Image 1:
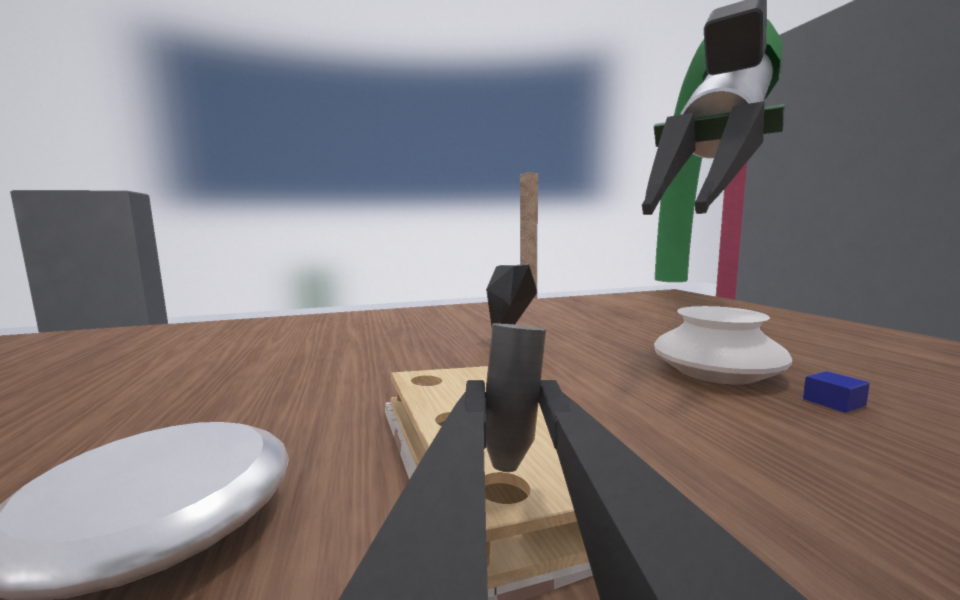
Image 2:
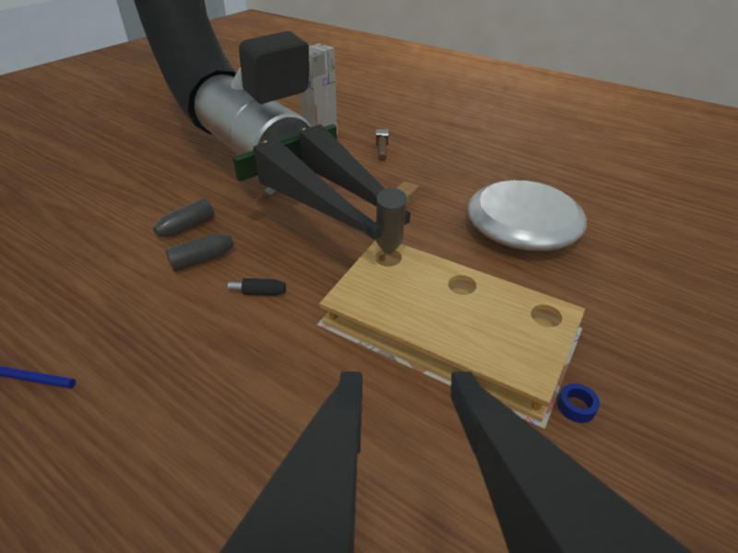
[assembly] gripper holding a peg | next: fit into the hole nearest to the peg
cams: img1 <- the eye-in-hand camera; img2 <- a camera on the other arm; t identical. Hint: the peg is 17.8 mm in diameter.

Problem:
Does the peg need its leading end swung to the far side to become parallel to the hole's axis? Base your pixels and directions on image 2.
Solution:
no

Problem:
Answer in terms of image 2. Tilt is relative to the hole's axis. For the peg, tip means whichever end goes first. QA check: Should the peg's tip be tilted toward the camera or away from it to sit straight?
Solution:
The tip should be tilted 8° toward the camera.
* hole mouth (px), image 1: (503, 487)
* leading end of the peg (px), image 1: (504, 466)
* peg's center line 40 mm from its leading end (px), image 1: (516, 346)
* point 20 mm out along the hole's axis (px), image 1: (507, 430)
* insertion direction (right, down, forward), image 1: [-0.05, 0.99, 0.14]
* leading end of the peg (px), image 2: (388, 249)
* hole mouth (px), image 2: (388, 257)
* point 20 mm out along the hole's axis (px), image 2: (388, 234)
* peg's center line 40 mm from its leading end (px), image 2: (391, 206)
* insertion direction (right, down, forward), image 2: [0.03, 0.72, 0.70]
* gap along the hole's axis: 7.2 mm
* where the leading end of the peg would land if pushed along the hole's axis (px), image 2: (388, 257)
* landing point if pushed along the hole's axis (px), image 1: (503, 487)
